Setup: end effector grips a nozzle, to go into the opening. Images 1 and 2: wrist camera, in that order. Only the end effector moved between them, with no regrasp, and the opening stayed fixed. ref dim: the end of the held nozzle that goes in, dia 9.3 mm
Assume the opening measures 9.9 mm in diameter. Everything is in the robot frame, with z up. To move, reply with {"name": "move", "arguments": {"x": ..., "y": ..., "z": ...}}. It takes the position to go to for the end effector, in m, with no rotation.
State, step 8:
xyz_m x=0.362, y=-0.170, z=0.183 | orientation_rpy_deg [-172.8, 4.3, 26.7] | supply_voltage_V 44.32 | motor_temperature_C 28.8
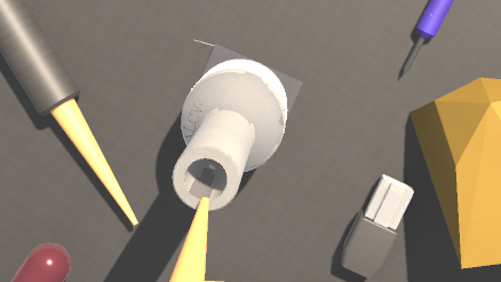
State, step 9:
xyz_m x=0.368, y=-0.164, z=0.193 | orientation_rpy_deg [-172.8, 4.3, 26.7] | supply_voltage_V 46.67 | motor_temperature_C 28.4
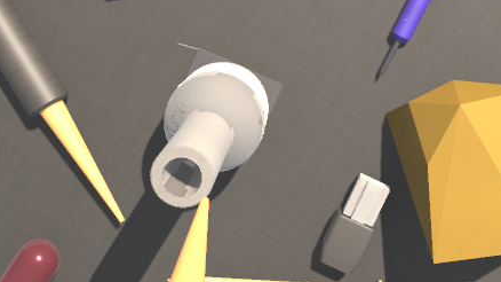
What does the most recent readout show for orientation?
[-172.8, 4.3, 26.7]
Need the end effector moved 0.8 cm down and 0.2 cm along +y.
{"name": "move", "arguments": {"x": 0.368, "y": -0.162, "z": 0.185}}
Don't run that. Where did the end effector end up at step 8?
x=0.362, y=-0.170, z=0.183
